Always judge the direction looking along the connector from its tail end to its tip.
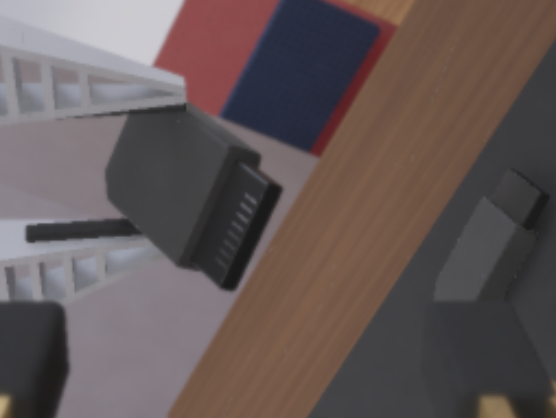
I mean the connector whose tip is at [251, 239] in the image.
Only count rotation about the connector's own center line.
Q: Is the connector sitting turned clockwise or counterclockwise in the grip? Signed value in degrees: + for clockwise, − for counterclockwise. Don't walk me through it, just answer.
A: -29
